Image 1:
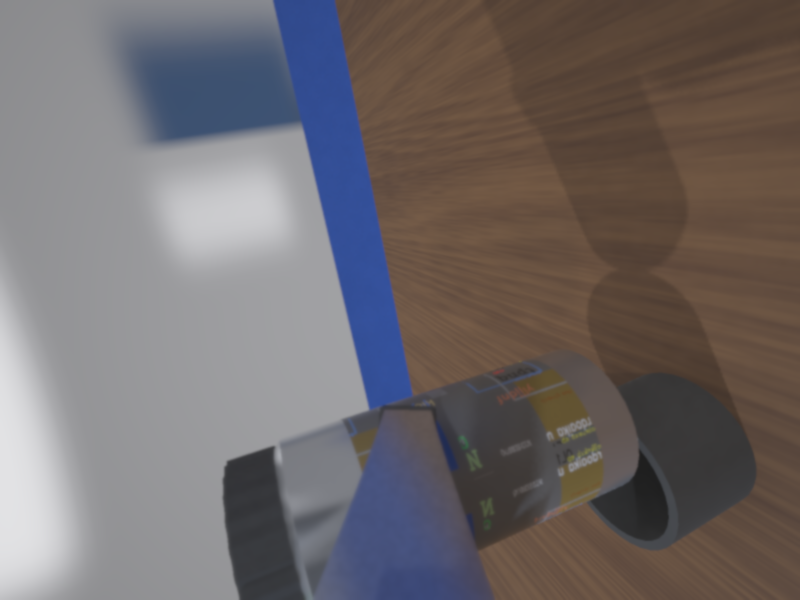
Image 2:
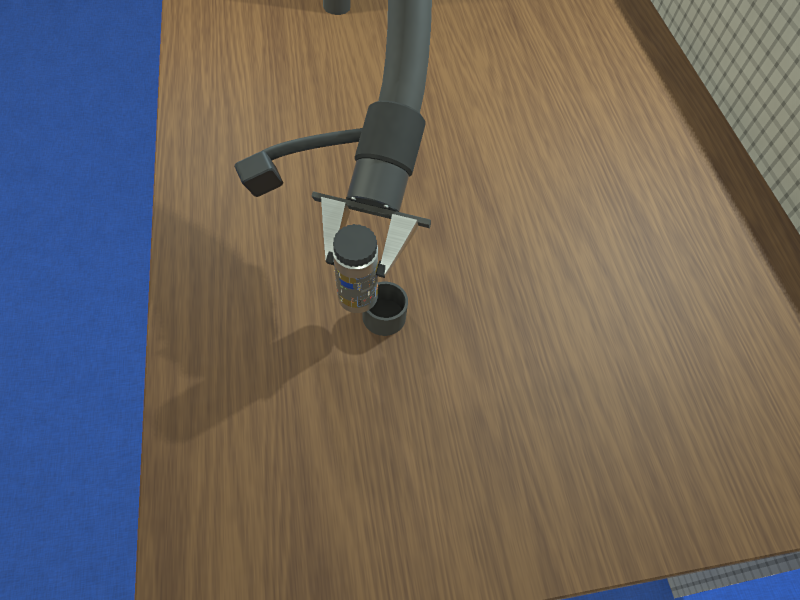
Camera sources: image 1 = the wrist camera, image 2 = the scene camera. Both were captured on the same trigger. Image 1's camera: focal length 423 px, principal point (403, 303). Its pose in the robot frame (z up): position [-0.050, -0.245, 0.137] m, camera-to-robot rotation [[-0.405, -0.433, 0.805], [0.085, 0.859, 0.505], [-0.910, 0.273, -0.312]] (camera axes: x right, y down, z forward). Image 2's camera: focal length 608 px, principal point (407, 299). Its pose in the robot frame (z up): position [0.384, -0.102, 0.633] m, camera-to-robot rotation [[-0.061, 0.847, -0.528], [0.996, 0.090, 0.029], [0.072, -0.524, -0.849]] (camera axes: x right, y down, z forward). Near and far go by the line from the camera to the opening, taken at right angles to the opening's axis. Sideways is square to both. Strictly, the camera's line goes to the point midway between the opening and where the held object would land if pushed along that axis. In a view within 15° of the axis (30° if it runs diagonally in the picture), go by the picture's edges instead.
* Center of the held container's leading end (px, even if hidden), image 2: (357, 296)
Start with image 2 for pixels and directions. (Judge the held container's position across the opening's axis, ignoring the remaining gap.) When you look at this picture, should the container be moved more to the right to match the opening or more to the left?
right
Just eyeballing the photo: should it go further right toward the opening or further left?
It should go further right.
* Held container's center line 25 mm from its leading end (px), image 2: (357, 285)
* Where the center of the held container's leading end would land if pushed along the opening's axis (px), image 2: (357, 301)
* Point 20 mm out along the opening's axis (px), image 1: (566, 497)
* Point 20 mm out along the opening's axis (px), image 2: (386, 291)
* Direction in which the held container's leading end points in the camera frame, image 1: [0.93, -0.24, 0.28]
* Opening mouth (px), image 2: (385, 300)
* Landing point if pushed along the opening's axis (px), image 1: (612, 401)
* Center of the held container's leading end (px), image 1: (585, 414)
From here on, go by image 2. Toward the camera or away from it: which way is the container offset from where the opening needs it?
Toward
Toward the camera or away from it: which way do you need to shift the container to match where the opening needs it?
Away
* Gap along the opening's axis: 11.8 mm
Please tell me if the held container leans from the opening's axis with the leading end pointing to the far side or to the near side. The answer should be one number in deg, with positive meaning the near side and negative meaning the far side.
-3
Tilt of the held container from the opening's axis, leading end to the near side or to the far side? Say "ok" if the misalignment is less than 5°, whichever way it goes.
ok
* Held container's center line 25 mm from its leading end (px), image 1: (520, 438)
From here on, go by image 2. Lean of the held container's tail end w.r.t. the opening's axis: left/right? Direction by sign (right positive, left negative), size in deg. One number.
-1
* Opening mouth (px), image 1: (609, 474)
